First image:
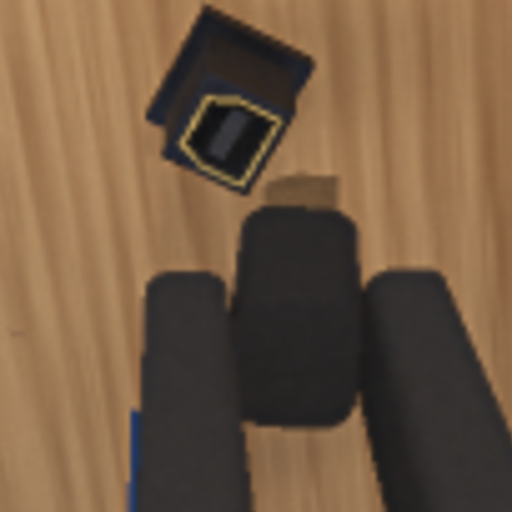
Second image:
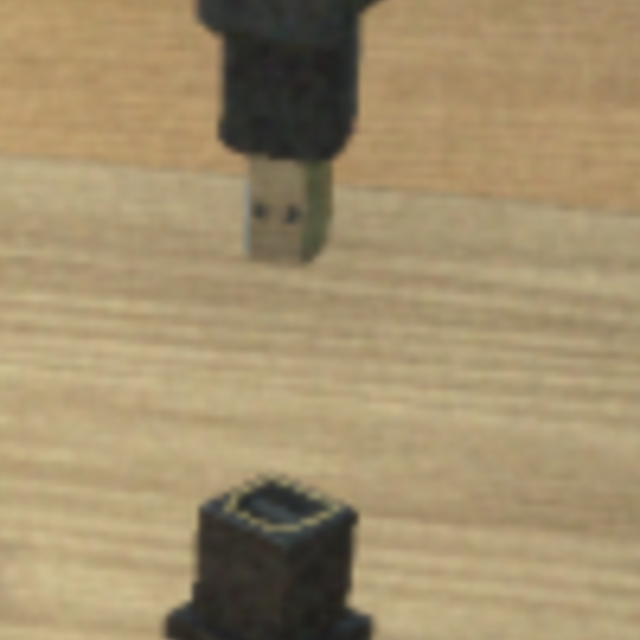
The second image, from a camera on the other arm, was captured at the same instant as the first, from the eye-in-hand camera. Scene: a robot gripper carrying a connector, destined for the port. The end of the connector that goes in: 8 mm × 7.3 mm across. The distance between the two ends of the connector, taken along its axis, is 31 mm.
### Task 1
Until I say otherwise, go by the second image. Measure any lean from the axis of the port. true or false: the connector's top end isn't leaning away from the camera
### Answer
true
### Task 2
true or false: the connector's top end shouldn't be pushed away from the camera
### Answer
false
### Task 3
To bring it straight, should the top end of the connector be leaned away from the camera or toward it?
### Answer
Lean it 2.6 degrees away from the camera.
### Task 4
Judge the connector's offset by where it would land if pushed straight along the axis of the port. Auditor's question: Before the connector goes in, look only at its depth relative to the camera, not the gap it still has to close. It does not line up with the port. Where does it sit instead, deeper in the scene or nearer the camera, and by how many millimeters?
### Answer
Deeper in the scene, 8.0 mm
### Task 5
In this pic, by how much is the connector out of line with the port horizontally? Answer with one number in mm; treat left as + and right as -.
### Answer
+1.5 mm
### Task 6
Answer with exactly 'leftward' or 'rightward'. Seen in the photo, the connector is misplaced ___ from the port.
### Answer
leftward
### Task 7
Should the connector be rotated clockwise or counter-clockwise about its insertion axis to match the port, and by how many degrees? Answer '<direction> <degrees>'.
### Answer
clockwise 26.1
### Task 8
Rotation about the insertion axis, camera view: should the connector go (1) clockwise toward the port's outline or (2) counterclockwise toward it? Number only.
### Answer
1
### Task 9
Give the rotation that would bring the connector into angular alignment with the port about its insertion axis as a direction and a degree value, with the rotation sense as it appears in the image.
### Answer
clockwise 26.1 deg
